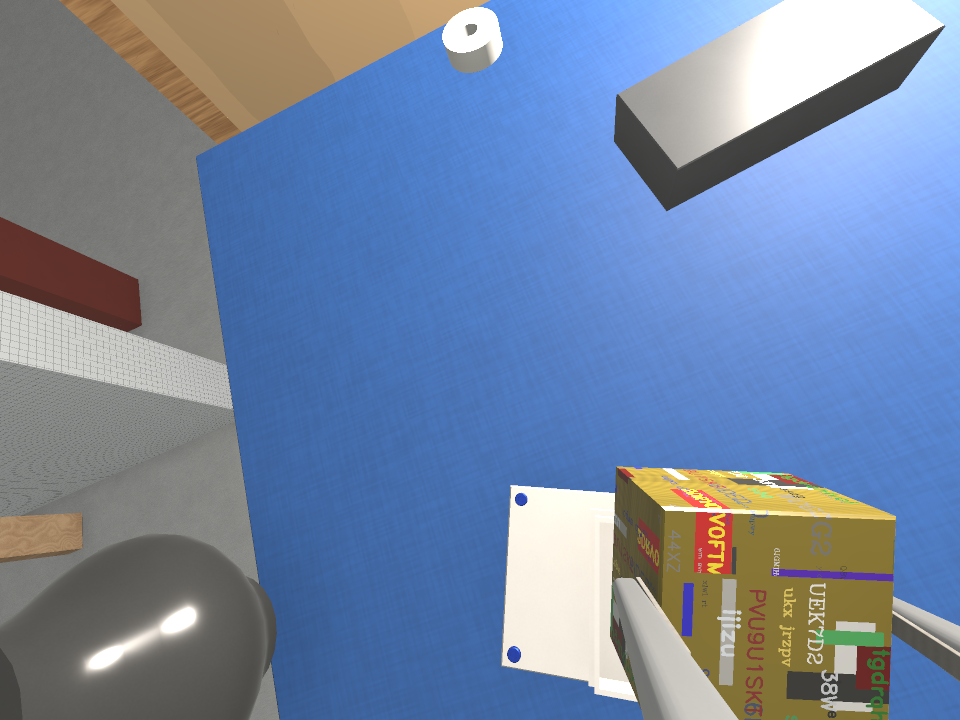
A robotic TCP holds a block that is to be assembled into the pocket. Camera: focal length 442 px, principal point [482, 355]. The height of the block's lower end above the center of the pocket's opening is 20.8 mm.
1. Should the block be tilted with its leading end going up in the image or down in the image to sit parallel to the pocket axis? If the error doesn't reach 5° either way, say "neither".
down

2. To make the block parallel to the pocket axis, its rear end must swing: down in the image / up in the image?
up

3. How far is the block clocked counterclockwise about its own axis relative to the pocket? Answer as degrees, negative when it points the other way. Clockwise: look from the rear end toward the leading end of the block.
0.0

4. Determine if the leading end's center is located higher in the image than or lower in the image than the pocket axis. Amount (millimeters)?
higher, 21 mm
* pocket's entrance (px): [680, 612]
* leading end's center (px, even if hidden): [697, 554]
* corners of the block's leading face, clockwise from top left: [617, 468], [784, 474], [778, 640], [611, 632]
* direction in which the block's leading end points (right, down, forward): [0.02, 0.00, 1.00]
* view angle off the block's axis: 32.7°
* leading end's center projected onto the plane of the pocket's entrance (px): [685, 545]
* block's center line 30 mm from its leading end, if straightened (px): [723, 571]
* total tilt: 20.7°
